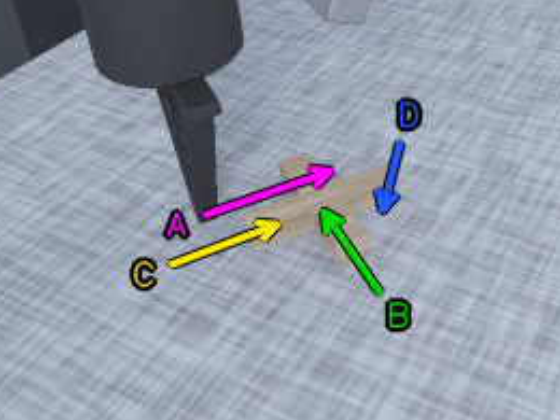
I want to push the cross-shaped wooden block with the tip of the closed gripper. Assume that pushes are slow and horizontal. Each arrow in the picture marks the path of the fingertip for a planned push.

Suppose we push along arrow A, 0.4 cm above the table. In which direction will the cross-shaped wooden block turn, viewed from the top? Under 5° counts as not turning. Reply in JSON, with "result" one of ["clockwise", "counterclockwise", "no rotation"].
{"result": "clockwise"}
